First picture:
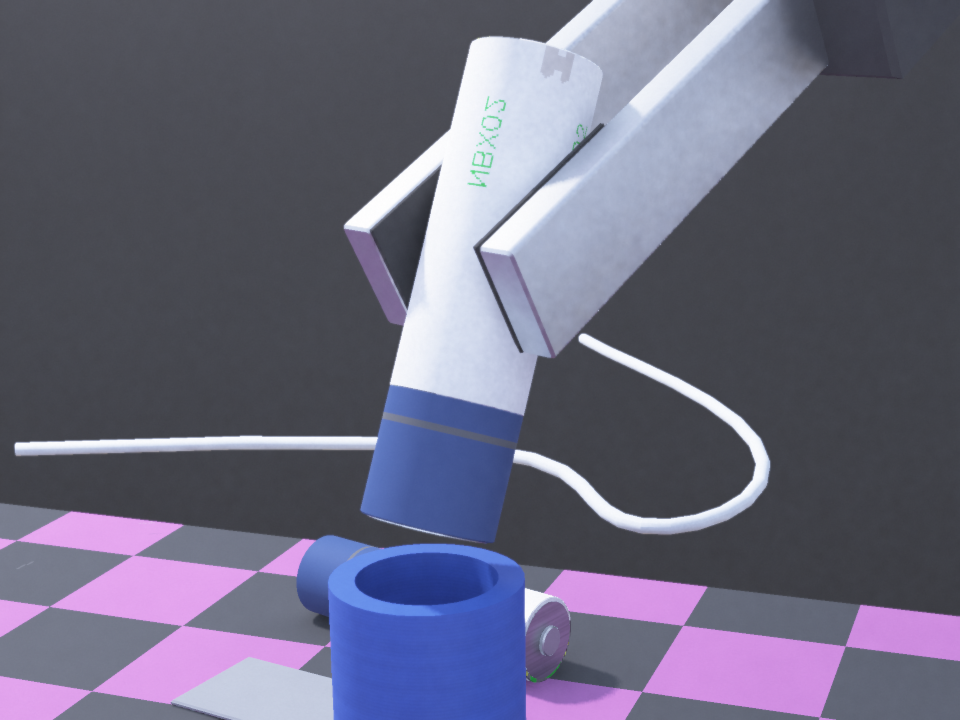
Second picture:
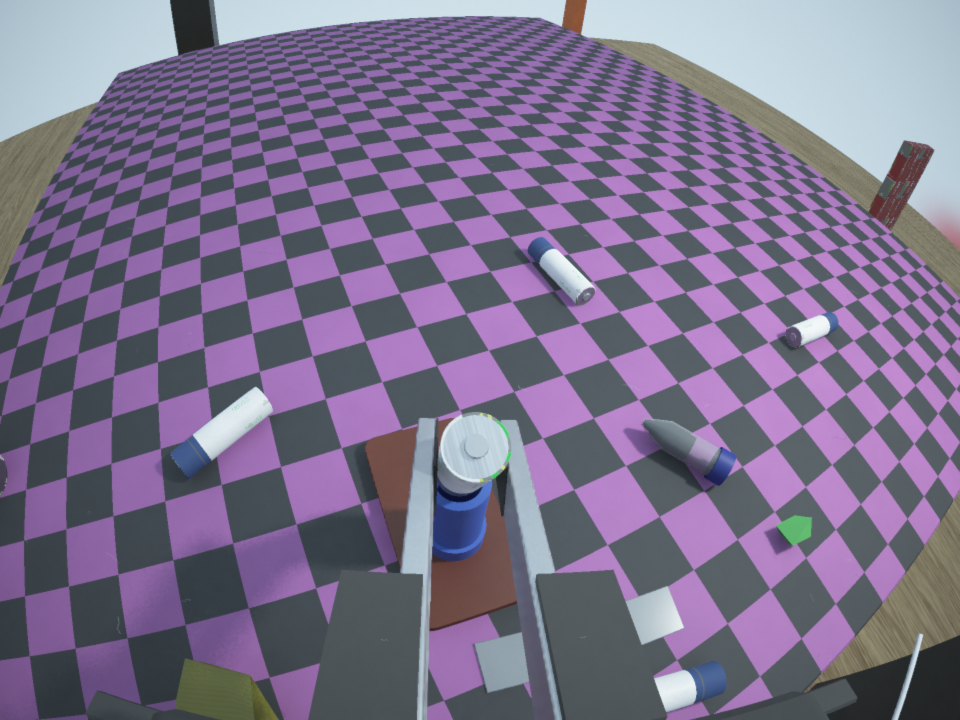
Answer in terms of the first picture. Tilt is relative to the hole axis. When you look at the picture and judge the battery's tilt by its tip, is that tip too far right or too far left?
The tip is too far left.
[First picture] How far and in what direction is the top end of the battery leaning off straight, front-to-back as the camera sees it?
16° away from the camera
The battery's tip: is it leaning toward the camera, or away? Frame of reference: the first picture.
toward
